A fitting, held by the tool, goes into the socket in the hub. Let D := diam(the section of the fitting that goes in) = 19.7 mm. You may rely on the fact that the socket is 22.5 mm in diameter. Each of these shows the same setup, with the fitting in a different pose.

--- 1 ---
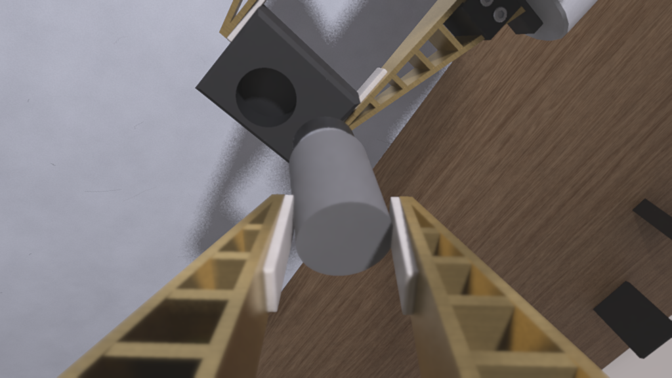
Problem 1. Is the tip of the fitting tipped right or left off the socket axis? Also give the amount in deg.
9 deg left
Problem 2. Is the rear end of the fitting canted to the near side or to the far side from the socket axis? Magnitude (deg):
7 deg to the far side
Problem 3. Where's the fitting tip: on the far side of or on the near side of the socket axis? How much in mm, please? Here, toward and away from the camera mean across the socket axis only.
0.6 mm to the far side
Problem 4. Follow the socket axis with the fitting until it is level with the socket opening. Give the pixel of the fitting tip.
(324, 114)
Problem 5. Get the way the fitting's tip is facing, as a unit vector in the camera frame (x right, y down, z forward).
[-0.14, -0.59, 0.80]

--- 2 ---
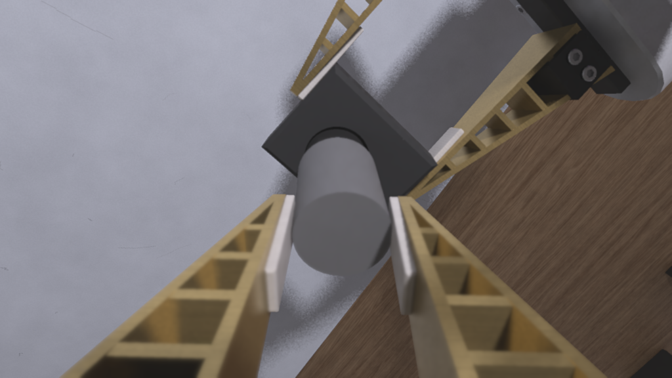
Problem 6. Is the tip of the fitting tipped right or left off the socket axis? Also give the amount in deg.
4 deg left
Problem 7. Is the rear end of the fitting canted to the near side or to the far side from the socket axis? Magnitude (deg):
7 deg to the far side
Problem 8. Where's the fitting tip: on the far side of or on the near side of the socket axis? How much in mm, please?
3.0 mm to the near side
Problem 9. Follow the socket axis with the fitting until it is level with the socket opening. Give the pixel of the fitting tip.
(336, 150)
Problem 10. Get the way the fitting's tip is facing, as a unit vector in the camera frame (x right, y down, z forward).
[-0.04, -0.47, 0.88]

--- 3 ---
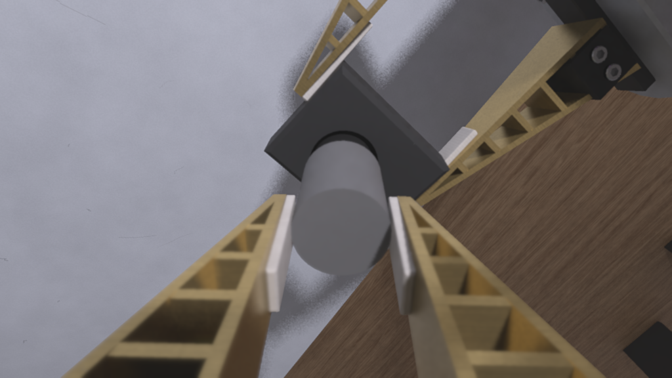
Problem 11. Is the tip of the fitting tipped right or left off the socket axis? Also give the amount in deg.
0 deg
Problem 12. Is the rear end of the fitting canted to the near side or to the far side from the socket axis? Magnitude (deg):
1 deg to the far side
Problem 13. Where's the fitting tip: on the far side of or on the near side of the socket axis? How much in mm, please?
0.6 mm to the near side
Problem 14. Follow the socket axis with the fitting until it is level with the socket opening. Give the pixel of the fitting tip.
(342, 162)
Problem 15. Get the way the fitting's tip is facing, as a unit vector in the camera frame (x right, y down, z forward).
[0.02, -0.42, 0.91]

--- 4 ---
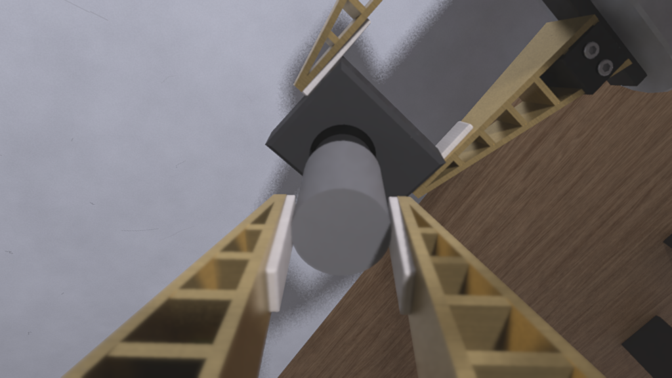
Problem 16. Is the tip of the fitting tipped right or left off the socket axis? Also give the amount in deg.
0 deg
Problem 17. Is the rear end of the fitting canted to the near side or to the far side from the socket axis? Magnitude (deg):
0 deg
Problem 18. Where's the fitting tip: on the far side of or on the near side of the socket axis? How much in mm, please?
0.0 mm
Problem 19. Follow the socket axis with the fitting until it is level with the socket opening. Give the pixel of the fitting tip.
(342, 156)
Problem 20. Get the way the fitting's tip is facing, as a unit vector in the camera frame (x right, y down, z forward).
[0.02, -0.42, 0.91]

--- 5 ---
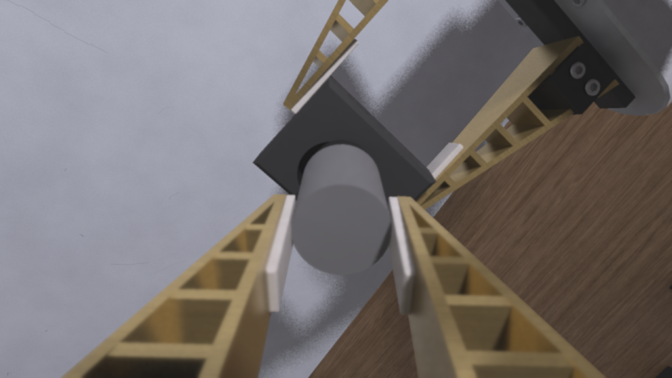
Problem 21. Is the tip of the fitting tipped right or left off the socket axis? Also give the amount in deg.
1 deg left
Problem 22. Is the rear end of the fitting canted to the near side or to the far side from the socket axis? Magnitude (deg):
3 deg to the far side
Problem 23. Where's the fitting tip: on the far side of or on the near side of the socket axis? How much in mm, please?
2.8 mm to the near side
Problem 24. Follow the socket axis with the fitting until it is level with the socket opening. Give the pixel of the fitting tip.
(341, 167)
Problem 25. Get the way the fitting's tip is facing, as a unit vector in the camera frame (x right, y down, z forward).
[0.01, -0.37, 0.93]

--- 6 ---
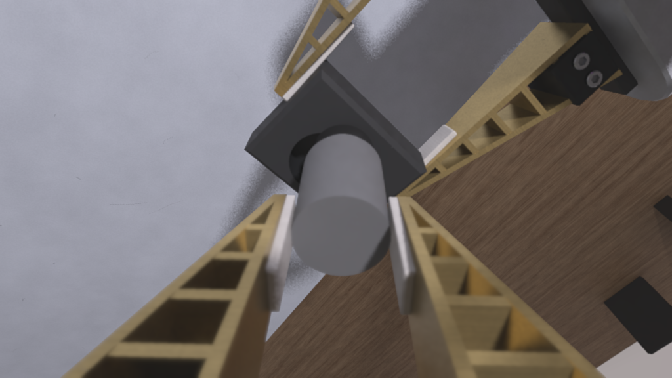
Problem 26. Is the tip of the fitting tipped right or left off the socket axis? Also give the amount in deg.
0 deg
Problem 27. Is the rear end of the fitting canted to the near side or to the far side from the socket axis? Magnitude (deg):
0 deg
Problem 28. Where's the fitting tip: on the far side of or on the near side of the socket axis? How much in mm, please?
5.9 mm to the near side
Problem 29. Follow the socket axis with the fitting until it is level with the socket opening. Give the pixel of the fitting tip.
(343, 149)
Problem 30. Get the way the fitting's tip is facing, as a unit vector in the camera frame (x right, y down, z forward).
[0.02, -0.51, 0.86]

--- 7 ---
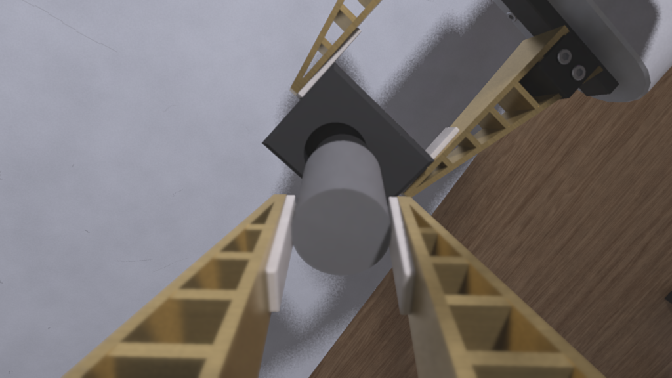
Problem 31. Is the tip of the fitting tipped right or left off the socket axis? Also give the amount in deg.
1 deg right
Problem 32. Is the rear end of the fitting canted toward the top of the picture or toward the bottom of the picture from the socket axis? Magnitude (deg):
8 deg down
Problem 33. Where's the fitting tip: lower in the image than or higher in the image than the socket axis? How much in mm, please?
0.1 mm lower
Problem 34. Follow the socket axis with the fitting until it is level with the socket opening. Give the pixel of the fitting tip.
(342, 154)
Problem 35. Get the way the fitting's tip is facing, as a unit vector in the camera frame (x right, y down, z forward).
[0.02, -0.42, 0.91]

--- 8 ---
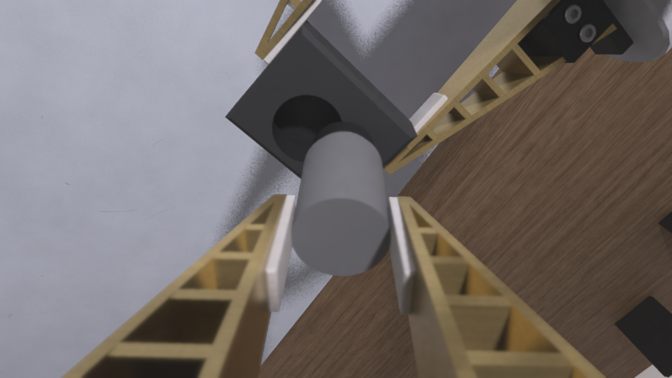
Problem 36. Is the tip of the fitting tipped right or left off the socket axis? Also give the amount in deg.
0 deg
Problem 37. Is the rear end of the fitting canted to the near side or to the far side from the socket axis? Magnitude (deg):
6 deg to the far side
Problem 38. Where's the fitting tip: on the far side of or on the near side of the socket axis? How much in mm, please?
4.5 mm to the far side
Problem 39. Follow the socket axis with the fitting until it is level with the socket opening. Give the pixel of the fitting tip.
(343, 147)
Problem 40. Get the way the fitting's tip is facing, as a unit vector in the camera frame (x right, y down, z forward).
[0.03, -0.54, 0.84]
